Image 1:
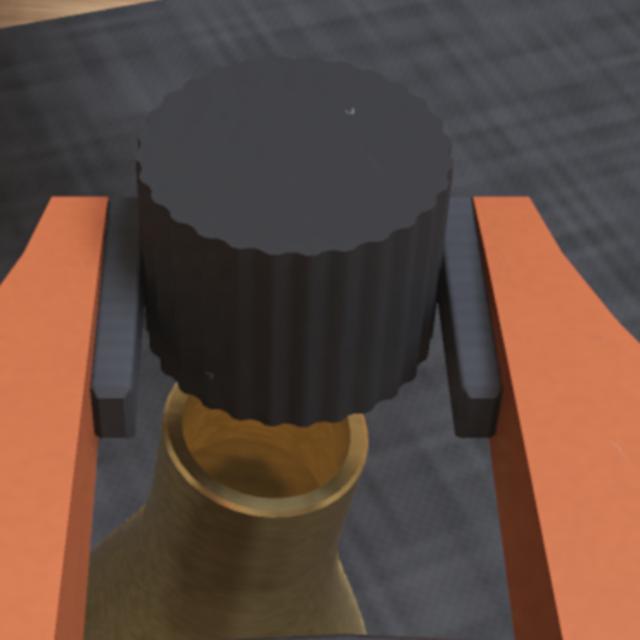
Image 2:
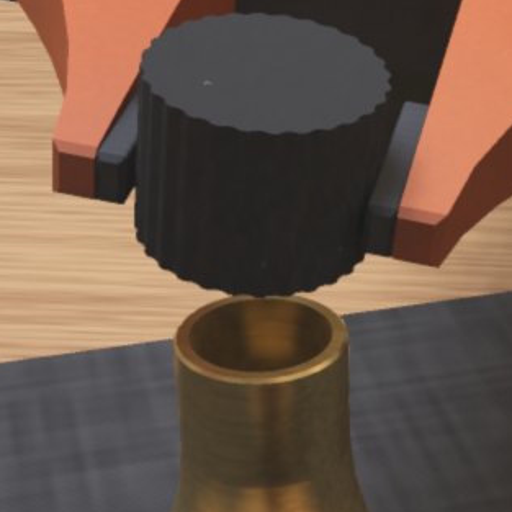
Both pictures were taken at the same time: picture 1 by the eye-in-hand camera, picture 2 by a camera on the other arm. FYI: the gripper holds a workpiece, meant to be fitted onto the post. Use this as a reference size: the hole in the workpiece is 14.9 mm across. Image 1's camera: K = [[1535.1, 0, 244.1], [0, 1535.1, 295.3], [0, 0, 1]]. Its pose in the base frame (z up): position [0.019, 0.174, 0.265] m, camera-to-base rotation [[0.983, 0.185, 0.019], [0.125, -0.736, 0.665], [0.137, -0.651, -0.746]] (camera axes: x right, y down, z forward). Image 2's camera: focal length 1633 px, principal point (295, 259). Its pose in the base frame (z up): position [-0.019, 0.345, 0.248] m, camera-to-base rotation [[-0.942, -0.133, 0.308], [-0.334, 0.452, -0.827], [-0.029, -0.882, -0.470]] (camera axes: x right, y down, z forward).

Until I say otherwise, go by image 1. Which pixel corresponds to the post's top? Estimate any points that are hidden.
(266, 426)
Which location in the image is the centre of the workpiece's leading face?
(289, 319)
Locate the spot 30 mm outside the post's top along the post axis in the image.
(347, 104)
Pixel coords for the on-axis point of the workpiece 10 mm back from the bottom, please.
(292, 201)
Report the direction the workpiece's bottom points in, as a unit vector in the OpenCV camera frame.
[0.00, 0.72, 0.69]
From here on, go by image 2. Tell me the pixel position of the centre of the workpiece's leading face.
(252, 228)
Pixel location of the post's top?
(260, 333)
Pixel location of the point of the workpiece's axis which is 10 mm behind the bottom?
(262, 117)
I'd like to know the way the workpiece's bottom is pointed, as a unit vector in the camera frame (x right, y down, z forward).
[-0.09, 0.82, 0.57]
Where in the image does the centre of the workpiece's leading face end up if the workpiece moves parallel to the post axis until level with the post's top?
(257, 340)
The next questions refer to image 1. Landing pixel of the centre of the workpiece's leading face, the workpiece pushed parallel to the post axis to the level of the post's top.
(266, 413)
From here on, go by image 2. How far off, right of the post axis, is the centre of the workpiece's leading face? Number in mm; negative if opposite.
-0.2
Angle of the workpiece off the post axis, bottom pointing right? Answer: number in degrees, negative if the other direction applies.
-6
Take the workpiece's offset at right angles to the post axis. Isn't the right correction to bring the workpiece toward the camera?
No
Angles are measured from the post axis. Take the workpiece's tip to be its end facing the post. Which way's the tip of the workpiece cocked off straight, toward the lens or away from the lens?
Away
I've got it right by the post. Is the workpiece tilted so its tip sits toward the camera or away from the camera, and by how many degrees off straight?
Tip away from the camera, 7°
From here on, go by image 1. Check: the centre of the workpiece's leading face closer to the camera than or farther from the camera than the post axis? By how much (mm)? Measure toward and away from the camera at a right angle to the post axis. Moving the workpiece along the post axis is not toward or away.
farther, 1.1 mm
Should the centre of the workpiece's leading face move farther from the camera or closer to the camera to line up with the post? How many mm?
closer, 1.1 mm
